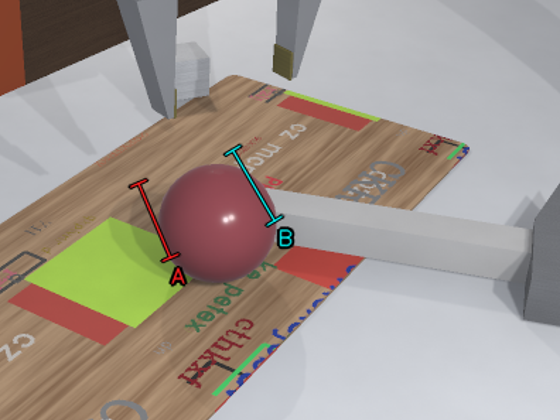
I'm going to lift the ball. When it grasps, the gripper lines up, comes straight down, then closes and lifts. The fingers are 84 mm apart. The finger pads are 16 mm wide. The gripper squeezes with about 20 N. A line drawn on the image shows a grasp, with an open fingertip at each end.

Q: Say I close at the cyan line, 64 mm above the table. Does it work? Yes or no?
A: No
